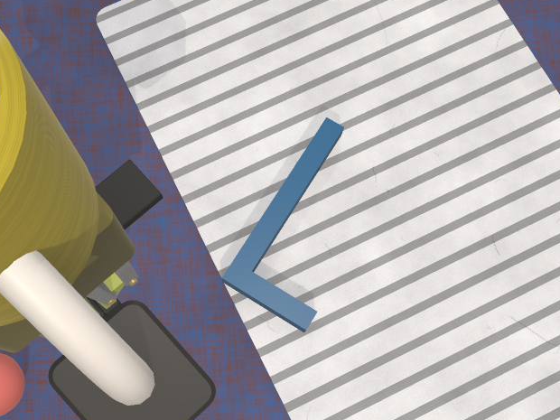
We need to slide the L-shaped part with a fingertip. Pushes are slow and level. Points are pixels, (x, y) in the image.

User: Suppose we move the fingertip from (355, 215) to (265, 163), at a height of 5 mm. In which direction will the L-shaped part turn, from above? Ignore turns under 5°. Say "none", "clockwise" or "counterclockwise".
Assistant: counterclockwise

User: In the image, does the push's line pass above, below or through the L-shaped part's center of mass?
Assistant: Above it

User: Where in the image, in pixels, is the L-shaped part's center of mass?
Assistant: (282, 229)
